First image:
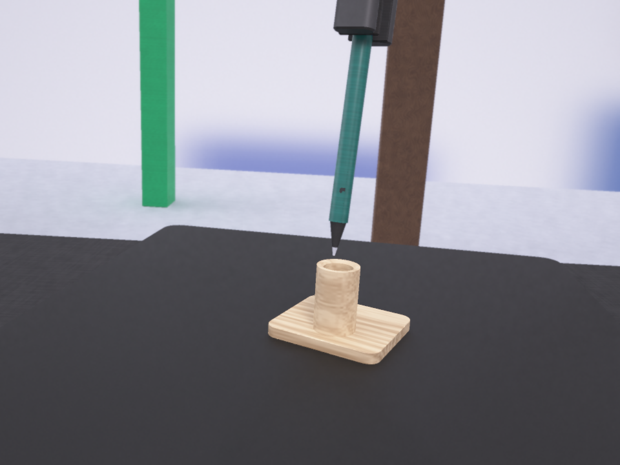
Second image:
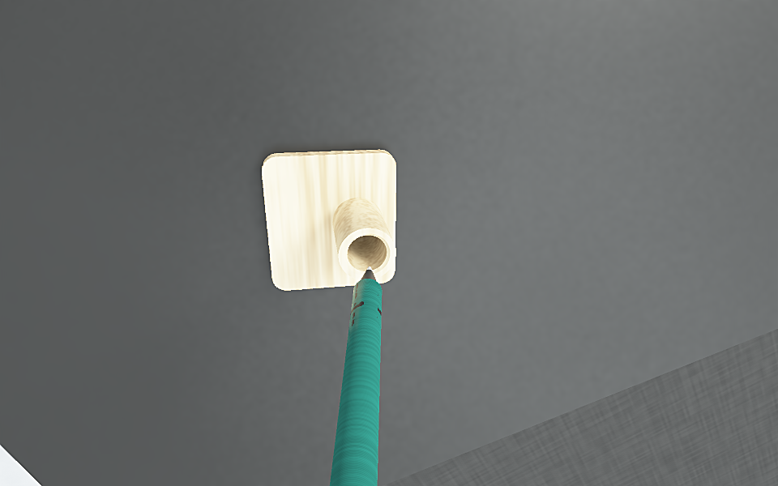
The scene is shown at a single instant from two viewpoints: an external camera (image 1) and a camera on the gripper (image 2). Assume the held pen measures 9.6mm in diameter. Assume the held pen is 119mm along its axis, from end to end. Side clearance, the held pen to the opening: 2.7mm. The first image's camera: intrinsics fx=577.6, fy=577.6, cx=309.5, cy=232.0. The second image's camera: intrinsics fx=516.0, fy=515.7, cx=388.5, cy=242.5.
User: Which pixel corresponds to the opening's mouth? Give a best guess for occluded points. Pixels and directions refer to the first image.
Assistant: (338,265)

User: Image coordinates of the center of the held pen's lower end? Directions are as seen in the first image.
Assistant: (333,255)

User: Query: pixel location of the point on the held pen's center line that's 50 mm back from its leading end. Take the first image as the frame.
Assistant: (347,154)

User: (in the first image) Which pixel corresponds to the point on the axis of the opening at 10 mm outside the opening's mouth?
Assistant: (340,246)

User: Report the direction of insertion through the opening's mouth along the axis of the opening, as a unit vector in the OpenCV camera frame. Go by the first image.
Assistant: [-0.06, 0.97, 0.25]

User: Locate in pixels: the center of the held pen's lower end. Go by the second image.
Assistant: (369,267)

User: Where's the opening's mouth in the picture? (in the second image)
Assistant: (367,254)

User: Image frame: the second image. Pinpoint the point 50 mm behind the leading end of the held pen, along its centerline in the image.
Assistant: (363,350)

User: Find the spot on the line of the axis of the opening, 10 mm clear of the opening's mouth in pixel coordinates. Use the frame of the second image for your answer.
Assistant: (371,267)

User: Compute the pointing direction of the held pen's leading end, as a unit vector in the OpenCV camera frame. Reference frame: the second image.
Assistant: [0.00, -0.42, 0.91]

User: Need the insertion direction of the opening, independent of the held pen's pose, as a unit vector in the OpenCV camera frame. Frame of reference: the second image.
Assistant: [-0.16, -0.41, 0.90]

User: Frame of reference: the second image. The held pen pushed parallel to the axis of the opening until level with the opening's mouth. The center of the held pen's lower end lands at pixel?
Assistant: (367,261)

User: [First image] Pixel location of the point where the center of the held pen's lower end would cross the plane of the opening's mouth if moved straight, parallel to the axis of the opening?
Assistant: (333,264)

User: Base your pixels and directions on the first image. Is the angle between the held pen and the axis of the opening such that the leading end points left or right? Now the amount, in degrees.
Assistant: Left, 3.5 degrees

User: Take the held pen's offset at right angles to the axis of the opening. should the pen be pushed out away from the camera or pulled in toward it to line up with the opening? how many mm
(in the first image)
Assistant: pulled in toward the camera, 1.1 mm

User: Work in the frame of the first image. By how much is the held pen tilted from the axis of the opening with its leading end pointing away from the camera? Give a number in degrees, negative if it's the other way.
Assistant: -8.8

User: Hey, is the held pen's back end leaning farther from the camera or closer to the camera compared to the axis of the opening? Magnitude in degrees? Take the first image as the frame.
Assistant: Farther, 8.8 degrees
